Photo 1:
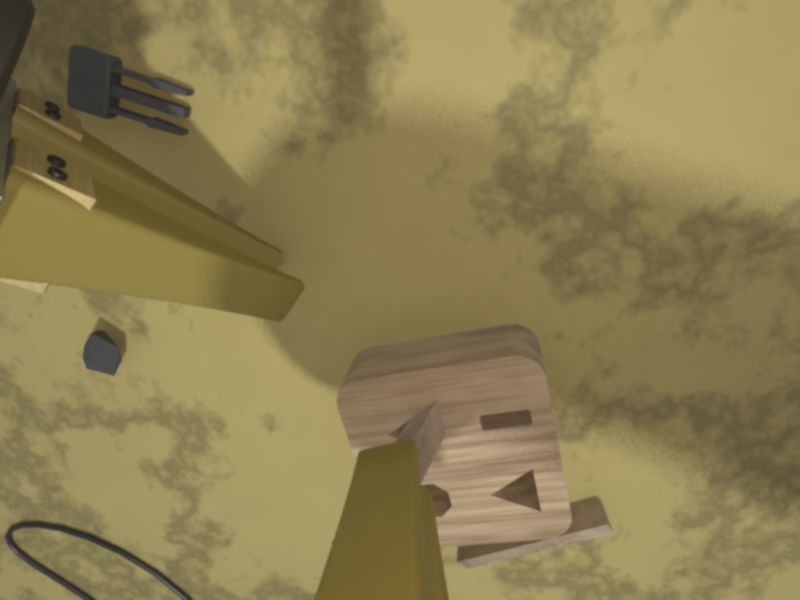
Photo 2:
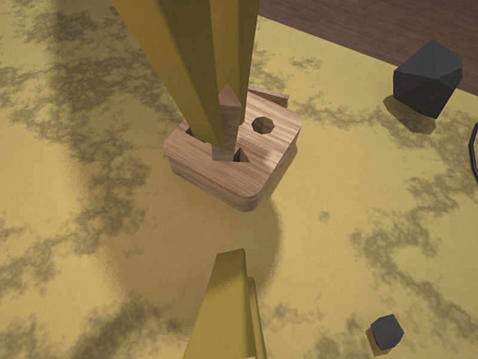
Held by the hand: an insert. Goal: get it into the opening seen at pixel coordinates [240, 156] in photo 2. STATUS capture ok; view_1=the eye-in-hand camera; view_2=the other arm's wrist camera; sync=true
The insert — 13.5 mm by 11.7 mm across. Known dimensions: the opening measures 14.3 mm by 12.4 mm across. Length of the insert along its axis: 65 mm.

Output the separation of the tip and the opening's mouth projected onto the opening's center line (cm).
0.2 cm
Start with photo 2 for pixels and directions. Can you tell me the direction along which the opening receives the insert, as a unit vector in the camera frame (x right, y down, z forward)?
[-0.01, 0.47, 0.88]
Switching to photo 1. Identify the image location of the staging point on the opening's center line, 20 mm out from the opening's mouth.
[402, 469]
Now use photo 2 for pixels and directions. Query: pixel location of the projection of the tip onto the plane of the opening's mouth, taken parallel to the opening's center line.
[222, 157]
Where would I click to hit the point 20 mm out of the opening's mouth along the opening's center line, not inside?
[240, 138]
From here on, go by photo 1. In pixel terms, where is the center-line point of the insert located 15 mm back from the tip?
[418, 439]
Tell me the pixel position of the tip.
[431, 417]
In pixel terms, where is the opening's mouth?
[409, 432]
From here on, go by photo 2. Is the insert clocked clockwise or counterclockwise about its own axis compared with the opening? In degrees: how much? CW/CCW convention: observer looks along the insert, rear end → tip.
0°
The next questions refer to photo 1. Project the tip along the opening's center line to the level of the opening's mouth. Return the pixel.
[431, 414]
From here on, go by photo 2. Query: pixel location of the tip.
[222, 155]
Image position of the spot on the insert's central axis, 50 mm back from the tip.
[225, 115]
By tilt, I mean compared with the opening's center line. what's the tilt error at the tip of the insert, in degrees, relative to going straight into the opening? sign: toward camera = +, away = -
-11°
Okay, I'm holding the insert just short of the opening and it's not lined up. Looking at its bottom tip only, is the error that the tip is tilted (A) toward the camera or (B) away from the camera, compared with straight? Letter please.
B
